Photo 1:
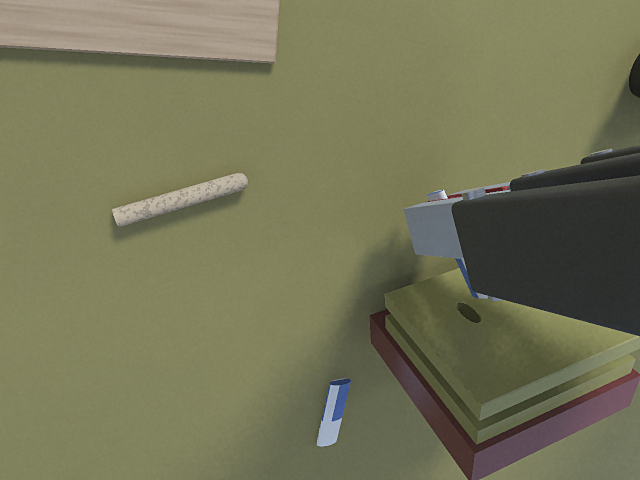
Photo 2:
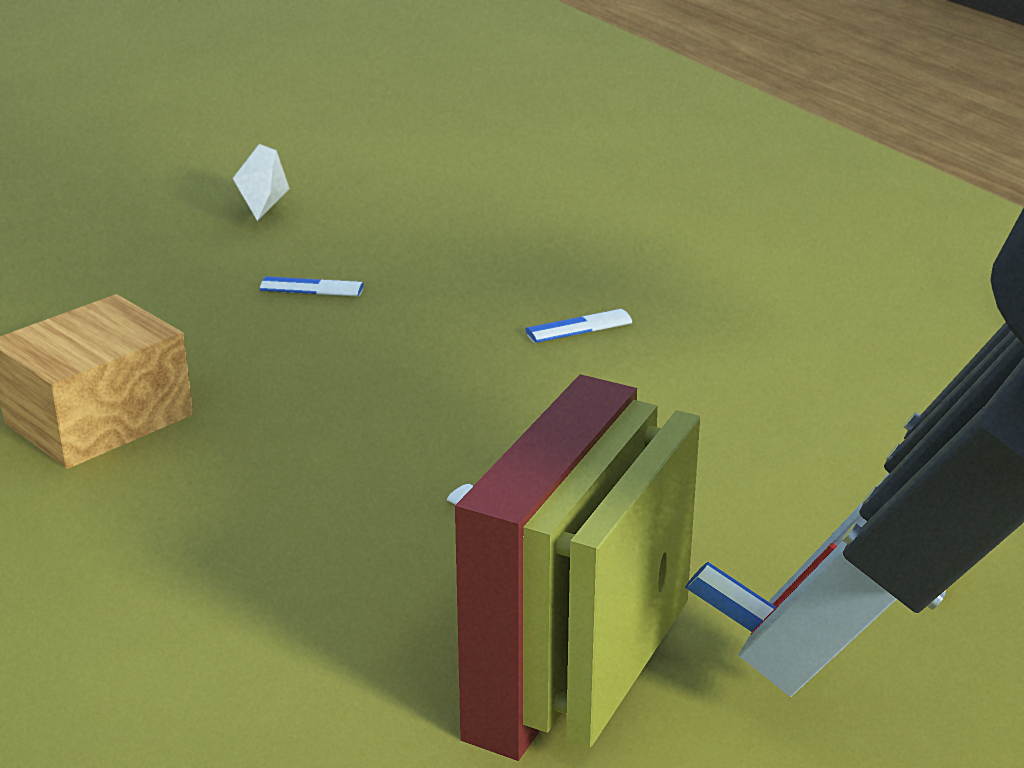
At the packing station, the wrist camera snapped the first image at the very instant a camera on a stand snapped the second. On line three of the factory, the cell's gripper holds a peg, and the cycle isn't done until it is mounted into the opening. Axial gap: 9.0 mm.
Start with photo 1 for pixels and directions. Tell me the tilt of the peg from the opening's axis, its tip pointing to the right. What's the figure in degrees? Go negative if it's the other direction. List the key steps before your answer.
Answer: Tip at (481, 295)
30 mm back along its center line: (443, 212)
If it were straight, that would be at (490, 215)
The difference has a component of 47.3 px to the left
At about 3.41 px/mm, that's 47.3 / 3.41 = 13.9 mm
Its back end leans asin(13.9 / 30) = 28° that way, so its tip points to the right
Final answer: 28
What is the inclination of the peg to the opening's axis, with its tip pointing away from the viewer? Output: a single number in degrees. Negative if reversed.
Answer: -18
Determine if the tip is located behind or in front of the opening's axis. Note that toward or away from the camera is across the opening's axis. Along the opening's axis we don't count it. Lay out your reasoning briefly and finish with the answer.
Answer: Photo 1: tip at (481, 295), opening at (468, 311)
Photo 2: tip at (696, 574), opening at (662, 572)
Let g be the gap along the axis, d the offset away from photo 1's camera, and s the offset to the right in photo 1
s ≈ 3.6 mm
In photo 1 it looks 5.7 mm out along the axis: 0.76 g + 0.66 d - 0.01 s = 5.7
In photo 2 it looks -1.7 mm across the axis (down is positive): 1.0 d - 0.04 s = -1.7
Solving: g = 8.9 mm, d = -1.6 mm
Final answer: In front
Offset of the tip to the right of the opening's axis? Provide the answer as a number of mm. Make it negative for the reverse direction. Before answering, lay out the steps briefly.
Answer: Tip at (481, 295), opening at (468, 311)
Gap along the axis ≈ 9.0 mm
Pushed straight in, it lands at (479, 316)
Its miss has a component of 11.3 px to the right
Scale that way ≈ 3.12 px/mm
Offset = 11.3 / 3.12 = 3.6 mm
Final answer: 3.6
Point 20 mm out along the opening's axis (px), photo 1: (472, 264)
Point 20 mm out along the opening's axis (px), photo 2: (742, 595)
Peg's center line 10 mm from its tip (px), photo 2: (731, 598)
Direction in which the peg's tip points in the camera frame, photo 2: [-0.83, -0.55, -0.06]
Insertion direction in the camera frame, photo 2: [-0.89, -0.22, 0.39]
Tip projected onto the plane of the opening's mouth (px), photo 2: (660, 564)
